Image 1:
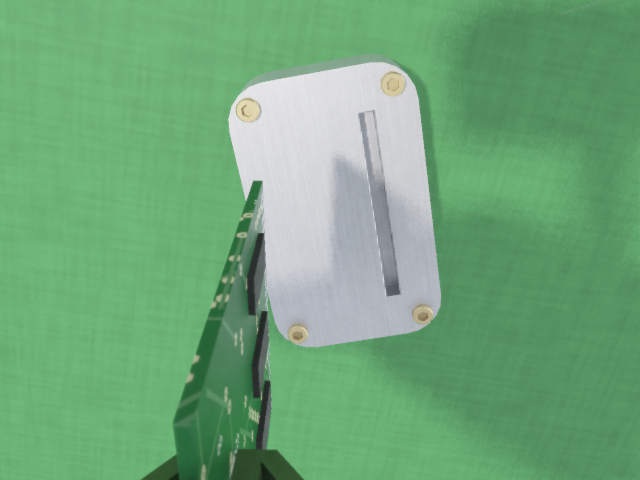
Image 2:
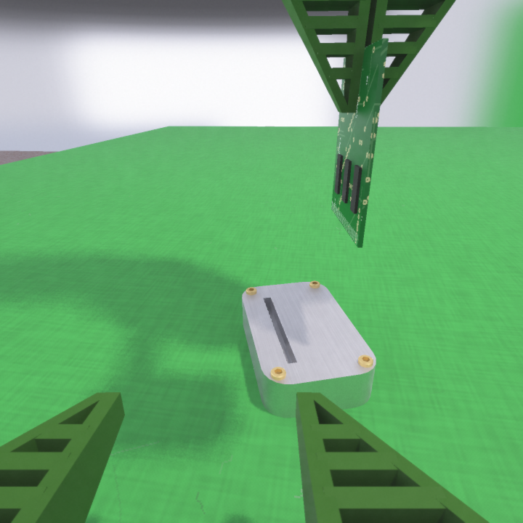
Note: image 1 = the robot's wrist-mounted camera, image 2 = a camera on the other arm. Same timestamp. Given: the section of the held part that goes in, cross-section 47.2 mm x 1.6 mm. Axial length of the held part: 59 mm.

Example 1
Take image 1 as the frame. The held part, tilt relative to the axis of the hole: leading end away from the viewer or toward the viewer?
toward

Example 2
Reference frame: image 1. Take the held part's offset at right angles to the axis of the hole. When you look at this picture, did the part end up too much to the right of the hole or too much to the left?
left

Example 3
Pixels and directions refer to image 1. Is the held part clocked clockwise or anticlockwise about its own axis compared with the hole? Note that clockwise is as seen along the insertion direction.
clockwise

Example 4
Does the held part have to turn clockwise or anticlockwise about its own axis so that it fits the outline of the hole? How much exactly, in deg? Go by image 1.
10° anticlockwise

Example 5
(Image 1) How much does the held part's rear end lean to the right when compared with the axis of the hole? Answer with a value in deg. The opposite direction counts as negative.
-1
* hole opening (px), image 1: (380, 209)
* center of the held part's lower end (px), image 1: (263, 303)
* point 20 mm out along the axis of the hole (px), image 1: (389, 241)
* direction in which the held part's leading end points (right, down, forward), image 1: [0.01, -0.42, 0.91]
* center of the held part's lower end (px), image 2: (344, 225)
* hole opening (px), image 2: (278, 325)
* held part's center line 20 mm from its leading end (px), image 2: (349, 173)
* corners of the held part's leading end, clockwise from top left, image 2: (331, 209), (334, 209), (362, 247), (357, 247)
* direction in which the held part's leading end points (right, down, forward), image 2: [0.00, 0.91, 0.42]
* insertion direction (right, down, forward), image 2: [0.01, 0.90, 0.45]
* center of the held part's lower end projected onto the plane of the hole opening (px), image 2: (335, 323)
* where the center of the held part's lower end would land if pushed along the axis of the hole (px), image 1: (278, 214)
